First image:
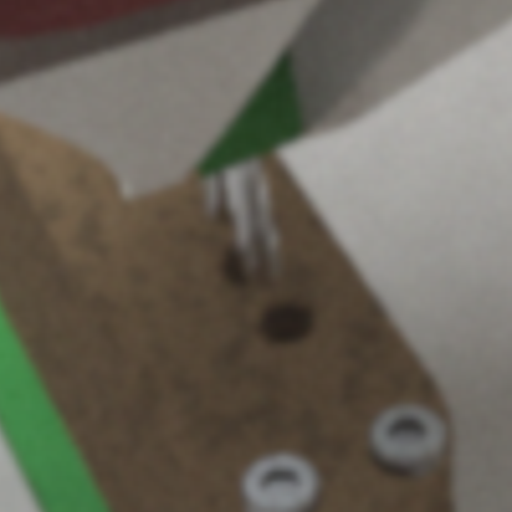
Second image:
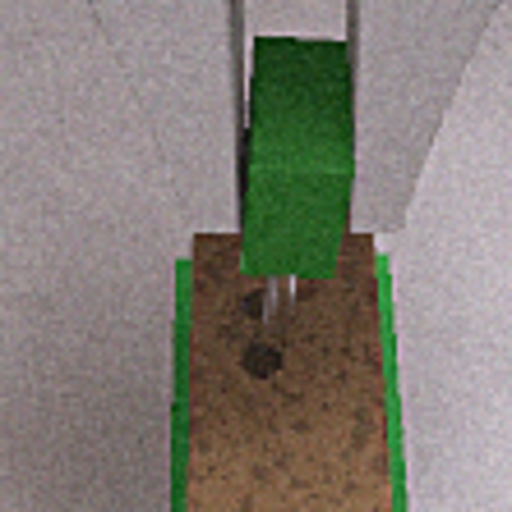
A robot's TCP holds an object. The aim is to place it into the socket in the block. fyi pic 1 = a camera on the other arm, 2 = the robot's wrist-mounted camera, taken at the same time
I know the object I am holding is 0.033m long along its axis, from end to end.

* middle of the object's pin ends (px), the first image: [244, 241]
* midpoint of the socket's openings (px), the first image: [266, 290]
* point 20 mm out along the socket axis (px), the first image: [253, 113]
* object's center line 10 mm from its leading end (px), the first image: [226, 154]
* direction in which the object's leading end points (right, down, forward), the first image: [0.10, 0.83, 0.54]
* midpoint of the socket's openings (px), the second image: [261, 329]
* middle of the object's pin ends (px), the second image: [275, 297]
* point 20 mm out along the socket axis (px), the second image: [257, 223]
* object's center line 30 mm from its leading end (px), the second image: [299, 119]
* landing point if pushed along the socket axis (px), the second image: [276, 328]
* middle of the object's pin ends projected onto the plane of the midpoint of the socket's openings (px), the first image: [249, 297]
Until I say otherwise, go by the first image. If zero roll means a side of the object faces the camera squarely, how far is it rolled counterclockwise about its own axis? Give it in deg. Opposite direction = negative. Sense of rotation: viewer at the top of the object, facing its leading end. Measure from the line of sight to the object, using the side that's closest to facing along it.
14
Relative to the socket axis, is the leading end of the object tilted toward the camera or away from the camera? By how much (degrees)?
away, 1°
